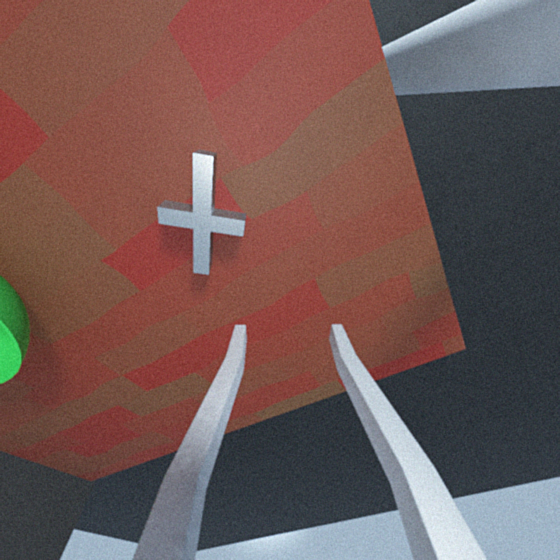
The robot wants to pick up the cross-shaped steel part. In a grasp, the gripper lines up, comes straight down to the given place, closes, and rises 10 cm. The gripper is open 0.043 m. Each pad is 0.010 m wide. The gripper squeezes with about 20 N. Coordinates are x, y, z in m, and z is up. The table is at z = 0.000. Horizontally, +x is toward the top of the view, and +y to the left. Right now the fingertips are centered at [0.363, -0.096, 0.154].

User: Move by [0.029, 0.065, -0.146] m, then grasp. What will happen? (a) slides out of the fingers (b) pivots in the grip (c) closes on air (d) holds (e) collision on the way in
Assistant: d

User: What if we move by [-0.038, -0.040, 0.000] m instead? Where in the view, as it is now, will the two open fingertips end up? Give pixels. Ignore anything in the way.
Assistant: [318, 375] and [389, 374]

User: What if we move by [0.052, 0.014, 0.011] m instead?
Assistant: [192, 252] and [312, 252]
